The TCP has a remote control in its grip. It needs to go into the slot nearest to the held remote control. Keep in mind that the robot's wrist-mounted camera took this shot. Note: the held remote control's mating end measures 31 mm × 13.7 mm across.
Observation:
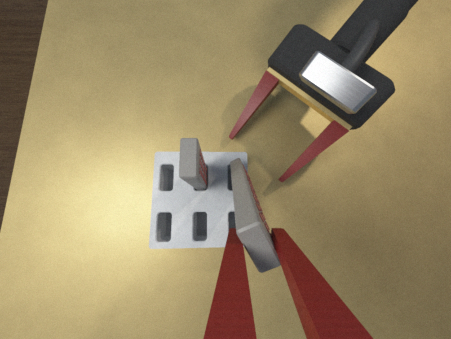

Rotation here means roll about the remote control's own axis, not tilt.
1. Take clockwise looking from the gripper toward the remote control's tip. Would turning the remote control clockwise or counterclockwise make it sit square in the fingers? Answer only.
Clockwise

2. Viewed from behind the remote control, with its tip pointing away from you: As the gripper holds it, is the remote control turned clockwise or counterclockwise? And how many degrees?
Counterclockwise, 27°

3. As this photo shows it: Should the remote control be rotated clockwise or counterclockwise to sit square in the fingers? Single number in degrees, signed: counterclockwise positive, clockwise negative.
-27

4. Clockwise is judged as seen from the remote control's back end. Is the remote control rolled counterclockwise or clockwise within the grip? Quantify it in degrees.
Counterclockwise, 27°
